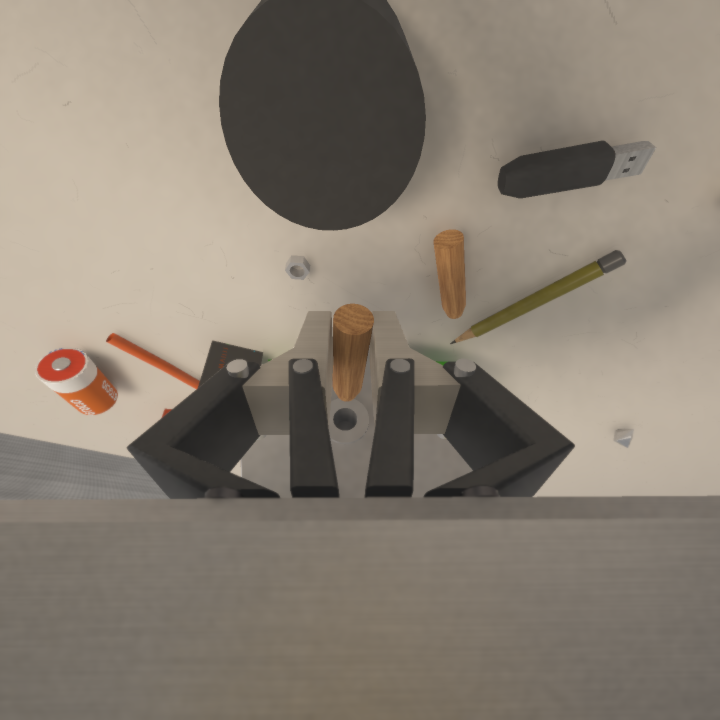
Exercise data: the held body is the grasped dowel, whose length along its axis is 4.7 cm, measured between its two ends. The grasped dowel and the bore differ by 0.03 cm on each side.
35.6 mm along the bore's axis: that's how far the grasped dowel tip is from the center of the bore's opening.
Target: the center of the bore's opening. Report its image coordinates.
(345, 419)
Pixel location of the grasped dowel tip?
(346, 392)
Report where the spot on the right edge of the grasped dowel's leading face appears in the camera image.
(356, 393)
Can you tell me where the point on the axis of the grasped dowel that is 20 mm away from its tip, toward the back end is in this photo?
(349, 367)
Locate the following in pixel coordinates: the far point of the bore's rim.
(345, 407)
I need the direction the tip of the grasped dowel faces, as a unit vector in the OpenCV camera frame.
[-0.06, 0.54, 0.84]
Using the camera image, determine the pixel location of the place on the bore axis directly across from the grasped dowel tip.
(345, 386)
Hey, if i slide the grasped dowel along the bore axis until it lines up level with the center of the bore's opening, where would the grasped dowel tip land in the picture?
(345, 424)
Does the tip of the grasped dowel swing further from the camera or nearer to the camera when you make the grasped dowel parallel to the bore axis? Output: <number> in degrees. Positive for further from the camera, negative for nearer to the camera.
0.0
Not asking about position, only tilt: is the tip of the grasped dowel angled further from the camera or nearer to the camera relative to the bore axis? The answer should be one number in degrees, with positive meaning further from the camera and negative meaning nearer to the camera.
0.0
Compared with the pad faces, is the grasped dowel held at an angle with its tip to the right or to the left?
Left
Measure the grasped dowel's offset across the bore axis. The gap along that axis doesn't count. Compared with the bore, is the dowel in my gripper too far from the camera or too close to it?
It's too close to the camera.
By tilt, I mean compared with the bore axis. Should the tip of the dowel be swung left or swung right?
It should be swung right.
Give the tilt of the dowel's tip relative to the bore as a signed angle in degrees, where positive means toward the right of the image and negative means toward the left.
-1.8°
